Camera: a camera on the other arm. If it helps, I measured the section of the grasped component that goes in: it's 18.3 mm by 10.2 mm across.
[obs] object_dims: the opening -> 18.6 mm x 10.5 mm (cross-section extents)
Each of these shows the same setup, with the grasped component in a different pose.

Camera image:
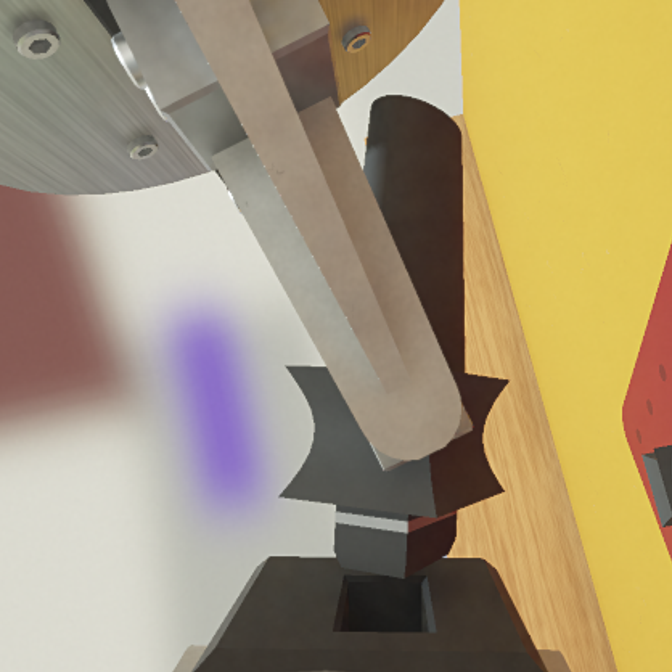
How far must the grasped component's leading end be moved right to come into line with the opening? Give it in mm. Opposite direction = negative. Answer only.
-1.7
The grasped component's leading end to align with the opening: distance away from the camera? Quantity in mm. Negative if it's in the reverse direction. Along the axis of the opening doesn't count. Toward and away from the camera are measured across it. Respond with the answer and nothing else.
-6.0
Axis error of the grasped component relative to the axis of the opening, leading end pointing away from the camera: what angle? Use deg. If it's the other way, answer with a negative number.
-3
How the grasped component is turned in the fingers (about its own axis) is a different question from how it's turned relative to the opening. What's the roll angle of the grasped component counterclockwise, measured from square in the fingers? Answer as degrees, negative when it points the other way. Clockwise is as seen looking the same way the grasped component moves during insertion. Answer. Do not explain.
-25
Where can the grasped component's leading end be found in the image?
(397, 560)
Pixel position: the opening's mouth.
(384, 600)
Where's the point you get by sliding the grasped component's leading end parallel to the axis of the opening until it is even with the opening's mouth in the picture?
(397, 585)

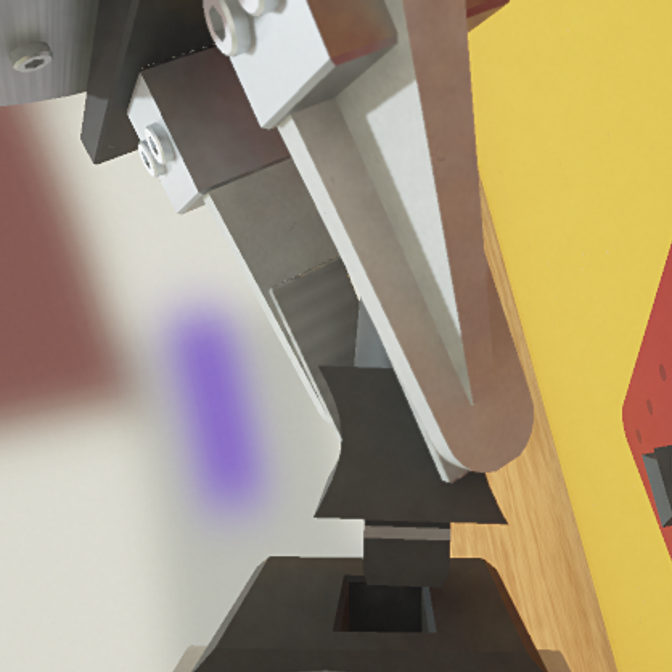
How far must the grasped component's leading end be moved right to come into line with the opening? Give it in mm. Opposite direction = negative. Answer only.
-2.2
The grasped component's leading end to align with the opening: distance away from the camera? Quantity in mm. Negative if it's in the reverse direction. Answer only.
-1.2
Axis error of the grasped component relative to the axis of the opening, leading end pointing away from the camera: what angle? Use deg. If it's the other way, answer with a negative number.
-1
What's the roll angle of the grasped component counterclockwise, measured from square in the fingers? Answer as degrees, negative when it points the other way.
-25
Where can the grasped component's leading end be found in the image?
(401, 566)
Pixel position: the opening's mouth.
(384, 600)
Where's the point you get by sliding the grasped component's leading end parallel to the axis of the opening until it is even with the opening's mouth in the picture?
(401, 597)

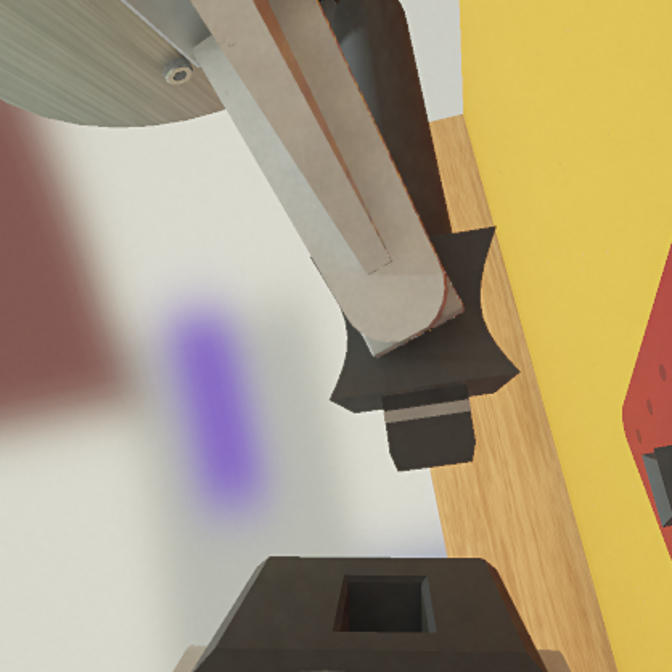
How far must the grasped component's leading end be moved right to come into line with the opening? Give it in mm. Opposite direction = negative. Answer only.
-6.4
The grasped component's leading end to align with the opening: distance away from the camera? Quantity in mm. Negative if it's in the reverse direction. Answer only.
-1.8
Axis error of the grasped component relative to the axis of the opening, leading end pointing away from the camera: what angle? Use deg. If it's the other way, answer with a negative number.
-8
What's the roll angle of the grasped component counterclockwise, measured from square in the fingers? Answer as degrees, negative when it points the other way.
+10
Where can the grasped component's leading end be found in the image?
(434, 465)
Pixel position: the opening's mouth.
(384, 600)
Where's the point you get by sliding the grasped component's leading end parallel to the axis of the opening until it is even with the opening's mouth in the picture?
(433, 596)

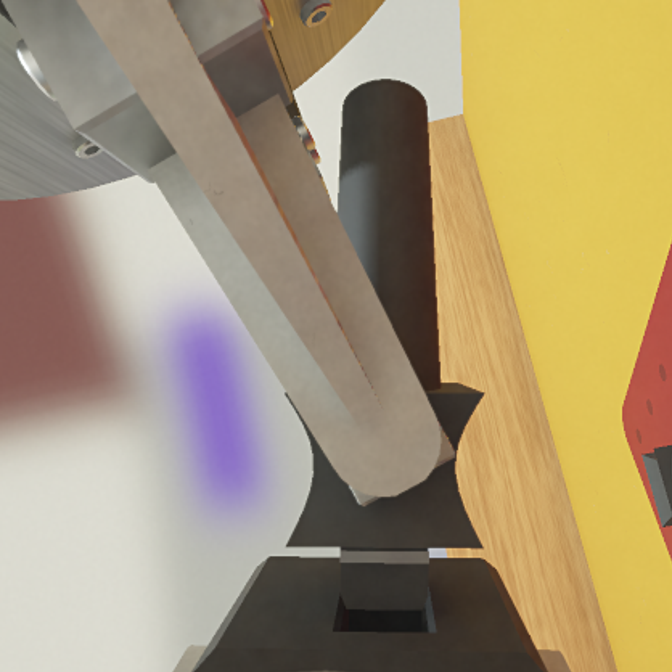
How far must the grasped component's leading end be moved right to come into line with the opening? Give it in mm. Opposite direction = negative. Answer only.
0.0
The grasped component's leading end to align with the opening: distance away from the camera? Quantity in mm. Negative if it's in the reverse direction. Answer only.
0.0
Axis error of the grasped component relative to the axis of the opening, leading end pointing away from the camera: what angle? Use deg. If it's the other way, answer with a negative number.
0
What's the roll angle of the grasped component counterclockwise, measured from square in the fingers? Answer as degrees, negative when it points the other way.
0
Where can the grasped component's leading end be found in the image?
(384, 586)
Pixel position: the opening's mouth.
(384, 600)
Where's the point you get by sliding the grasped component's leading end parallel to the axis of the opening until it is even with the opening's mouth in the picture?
(384, 600)

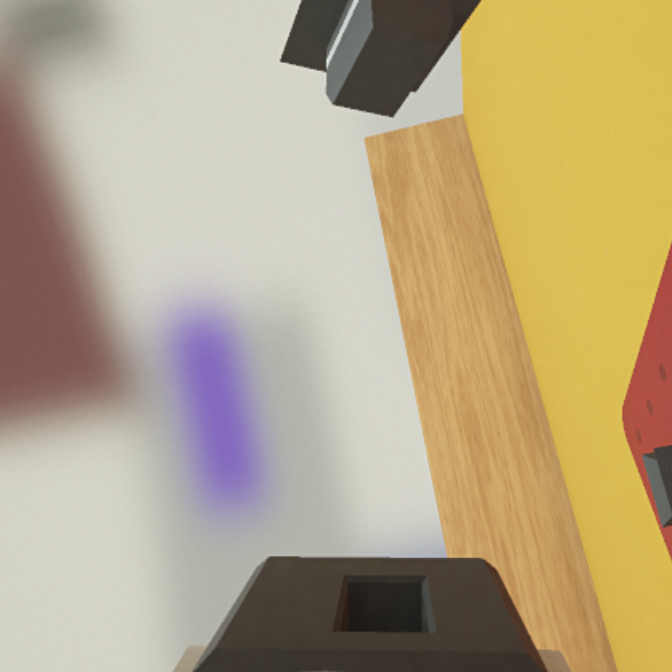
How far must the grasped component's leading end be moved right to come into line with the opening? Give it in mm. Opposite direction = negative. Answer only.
+0.1
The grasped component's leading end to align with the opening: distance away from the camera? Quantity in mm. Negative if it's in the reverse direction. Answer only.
-2.0
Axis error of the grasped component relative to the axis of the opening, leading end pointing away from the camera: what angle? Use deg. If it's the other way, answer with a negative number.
-13
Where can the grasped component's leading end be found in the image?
(384, 77)
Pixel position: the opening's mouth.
(384, 600)
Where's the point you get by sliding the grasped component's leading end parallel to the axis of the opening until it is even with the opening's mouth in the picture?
(384, 595)

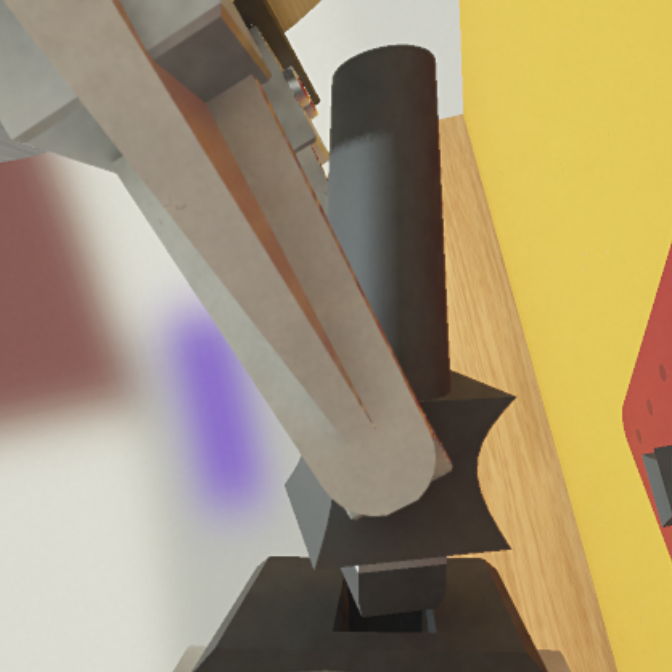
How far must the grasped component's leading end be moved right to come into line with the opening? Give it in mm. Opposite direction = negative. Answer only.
+0.2
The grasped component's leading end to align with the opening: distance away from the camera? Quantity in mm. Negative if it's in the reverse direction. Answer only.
+2.0
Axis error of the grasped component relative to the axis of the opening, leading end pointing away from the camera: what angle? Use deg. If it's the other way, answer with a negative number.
+7
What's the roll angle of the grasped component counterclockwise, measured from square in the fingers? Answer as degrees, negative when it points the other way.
+17
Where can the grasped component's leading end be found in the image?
(383, 581)
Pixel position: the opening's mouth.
(384, 600)
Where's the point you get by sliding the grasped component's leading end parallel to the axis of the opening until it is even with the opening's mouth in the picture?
(383, 606)

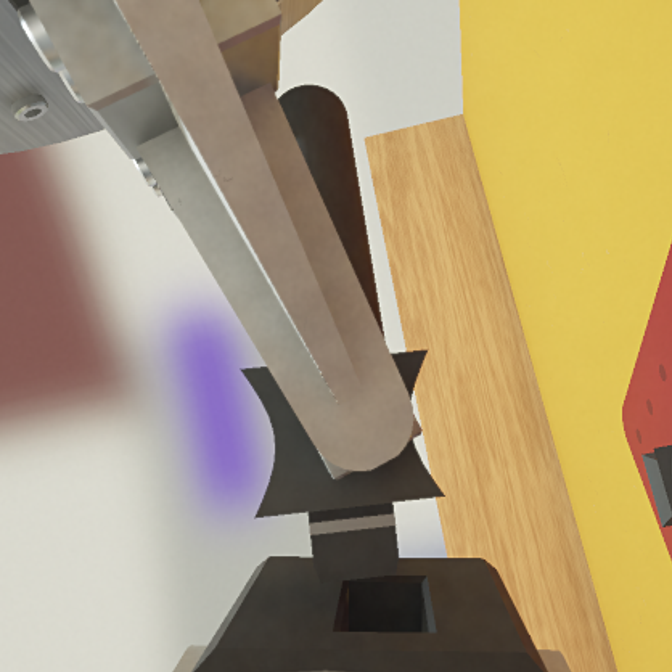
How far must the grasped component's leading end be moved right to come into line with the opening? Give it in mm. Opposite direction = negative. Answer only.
+3.6
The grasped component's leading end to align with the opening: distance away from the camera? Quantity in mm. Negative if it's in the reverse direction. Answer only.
-1.4
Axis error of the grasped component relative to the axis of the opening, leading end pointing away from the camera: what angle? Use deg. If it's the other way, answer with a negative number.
-7
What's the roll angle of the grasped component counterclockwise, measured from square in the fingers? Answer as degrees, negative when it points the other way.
-5
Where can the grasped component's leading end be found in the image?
(357, 566)
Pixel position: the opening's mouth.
(384, 600)
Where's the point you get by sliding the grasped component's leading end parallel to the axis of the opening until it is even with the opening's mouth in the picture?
(357, 596)

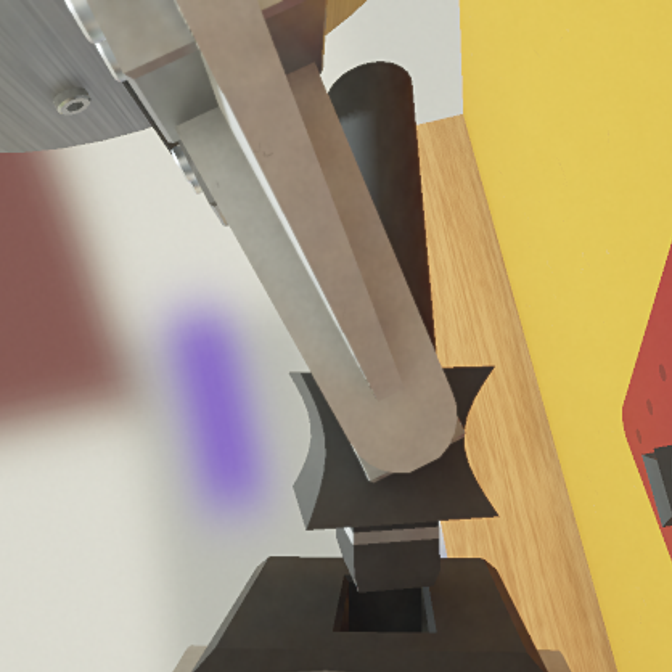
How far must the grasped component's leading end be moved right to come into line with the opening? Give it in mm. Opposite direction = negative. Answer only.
+0.1
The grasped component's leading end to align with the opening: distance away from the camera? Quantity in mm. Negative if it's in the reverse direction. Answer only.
0.0
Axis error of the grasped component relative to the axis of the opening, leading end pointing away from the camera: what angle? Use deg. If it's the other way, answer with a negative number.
-1
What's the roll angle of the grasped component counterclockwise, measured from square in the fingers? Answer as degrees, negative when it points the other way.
+4
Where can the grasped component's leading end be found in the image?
(384, 569)
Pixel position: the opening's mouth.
(384, 600)
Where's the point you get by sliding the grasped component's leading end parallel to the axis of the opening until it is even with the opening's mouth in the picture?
(384, 600)
